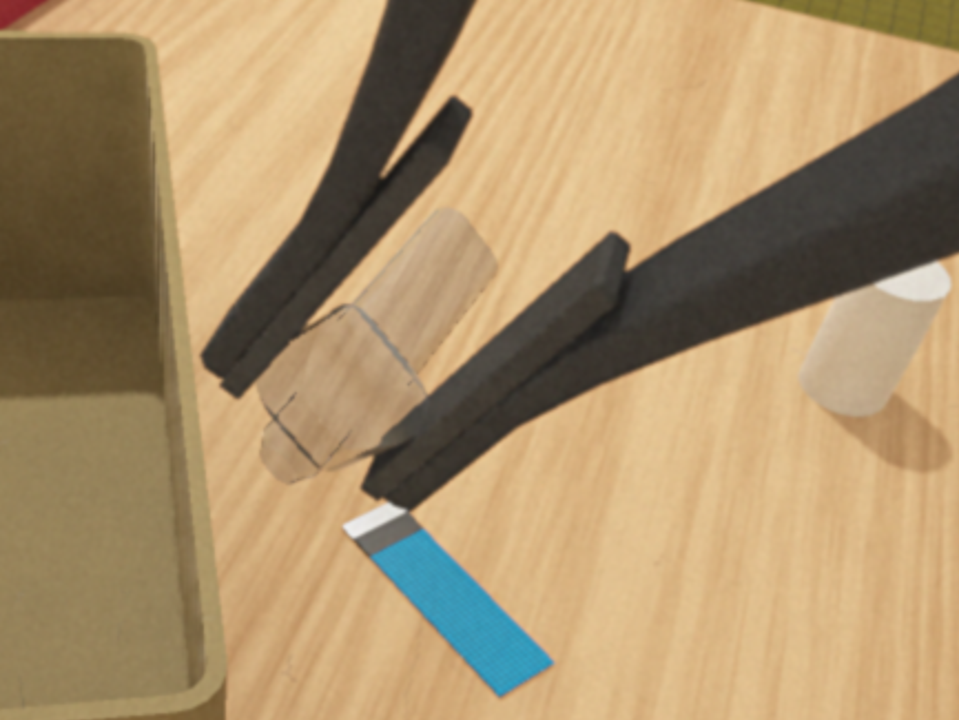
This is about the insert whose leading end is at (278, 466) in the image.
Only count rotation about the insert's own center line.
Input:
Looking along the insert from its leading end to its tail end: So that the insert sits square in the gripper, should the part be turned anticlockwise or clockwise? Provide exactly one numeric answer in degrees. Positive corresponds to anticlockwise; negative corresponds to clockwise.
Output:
9

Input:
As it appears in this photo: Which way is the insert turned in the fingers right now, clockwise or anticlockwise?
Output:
clockwise

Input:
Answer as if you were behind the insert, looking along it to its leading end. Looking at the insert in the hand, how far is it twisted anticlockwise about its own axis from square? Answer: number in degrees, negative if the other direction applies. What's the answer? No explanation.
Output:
9

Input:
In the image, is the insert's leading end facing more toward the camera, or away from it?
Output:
toward
